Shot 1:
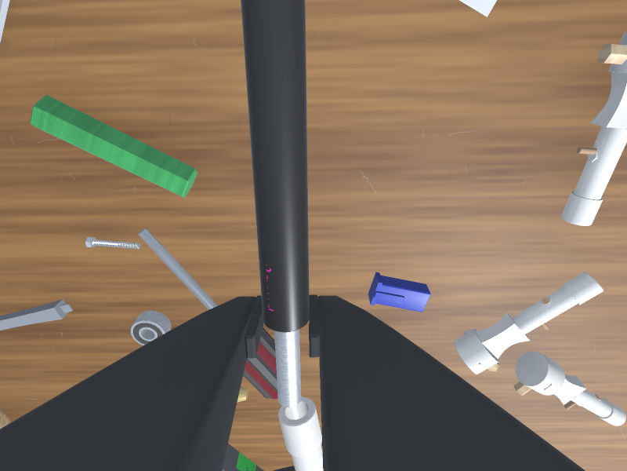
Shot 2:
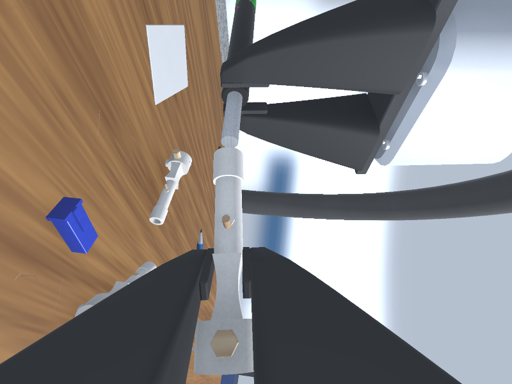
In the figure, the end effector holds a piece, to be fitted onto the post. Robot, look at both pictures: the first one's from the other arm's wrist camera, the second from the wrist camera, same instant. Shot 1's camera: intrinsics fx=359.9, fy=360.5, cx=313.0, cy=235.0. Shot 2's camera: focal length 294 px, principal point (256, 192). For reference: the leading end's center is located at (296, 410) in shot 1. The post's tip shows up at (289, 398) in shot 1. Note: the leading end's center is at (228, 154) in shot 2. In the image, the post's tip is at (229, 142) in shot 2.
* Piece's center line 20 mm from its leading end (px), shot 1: (309, 462)
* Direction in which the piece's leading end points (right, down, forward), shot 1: [-0.18, -0.94, -0.29]
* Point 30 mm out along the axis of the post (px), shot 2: (221, 211)
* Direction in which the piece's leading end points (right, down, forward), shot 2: [-0.04, -0.91, 0.42]
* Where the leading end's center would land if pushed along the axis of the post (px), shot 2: (229, 145)
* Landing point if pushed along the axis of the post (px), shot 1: (296, 397)
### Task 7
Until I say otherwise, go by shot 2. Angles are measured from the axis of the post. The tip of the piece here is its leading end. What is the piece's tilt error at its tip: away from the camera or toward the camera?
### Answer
The tip is off by 9.1° toward the camera.
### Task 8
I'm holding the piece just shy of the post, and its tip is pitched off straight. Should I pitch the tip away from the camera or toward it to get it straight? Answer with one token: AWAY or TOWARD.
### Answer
AWAY
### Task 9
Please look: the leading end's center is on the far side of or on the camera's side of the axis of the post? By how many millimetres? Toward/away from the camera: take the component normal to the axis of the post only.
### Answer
Far side, 1.9 mm
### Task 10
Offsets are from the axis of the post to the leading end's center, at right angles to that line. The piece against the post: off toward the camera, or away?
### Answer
away
